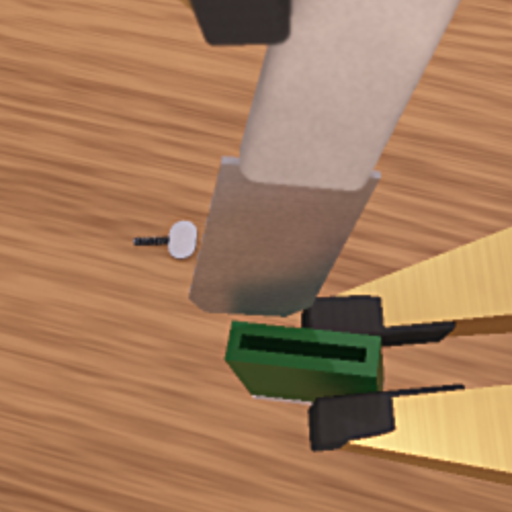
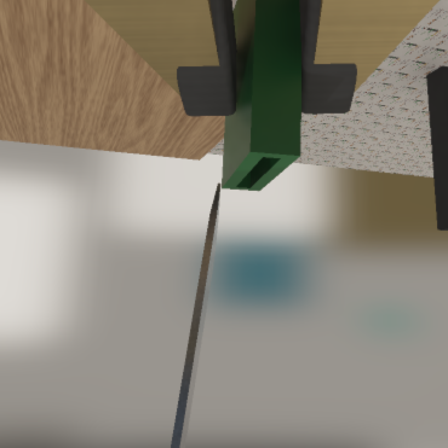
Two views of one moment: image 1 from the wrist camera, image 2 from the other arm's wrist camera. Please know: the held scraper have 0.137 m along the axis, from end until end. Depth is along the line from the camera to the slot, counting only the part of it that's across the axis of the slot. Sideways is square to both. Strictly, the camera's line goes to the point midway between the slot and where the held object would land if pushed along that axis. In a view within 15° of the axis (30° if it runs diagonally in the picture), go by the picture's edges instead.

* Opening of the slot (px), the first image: (302, 348)
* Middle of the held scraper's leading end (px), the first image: (245, 313)
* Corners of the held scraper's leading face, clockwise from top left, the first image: (205, 309), (285, 314), (285, 317), (205, 312)
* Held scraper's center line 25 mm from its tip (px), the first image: (263, 267)
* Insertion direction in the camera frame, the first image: [0.01, 0.49, 0.87]
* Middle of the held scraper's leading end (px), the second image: (218, 202)
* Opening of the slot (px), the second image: (255, 174)
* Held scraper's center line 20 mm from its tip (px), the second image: (202, 301)
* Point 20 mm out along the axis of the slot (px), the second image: (251, 287)
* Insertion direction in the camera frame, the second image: [0.02, -0.95, 0.31]
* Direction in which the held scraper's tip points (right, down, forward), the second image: [0.09, -0.82, 0.56]
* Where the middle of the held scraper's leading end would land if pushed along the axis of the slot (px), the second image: (219, 185)
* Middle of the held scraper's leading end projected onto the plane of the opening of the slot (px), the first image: (248, 317)
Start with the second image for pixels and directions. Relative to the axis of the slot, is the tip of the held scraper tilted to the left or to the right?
Right
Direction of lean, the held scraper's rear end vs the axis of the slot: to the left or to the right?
Left
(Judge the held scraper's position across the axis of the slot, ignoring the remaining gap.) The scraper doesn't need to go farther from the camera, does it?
No, it doesn't.
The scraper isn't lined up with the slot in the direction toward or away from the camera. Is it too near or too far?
Too far
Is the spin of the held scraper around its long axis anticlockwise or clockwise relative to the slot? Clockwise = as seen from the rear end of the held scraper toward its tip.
Anticlockwise
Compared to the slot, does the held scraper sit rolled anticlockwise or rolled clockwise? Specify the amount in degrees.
8° anticlockwise
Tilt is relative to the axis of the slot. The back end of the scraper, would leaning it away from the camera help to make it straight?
Yes
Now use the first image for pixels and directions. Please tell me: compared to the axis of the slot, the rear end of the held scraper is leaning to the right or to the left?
Right
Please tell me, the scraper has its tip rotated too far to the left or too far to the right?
Too far to the left.
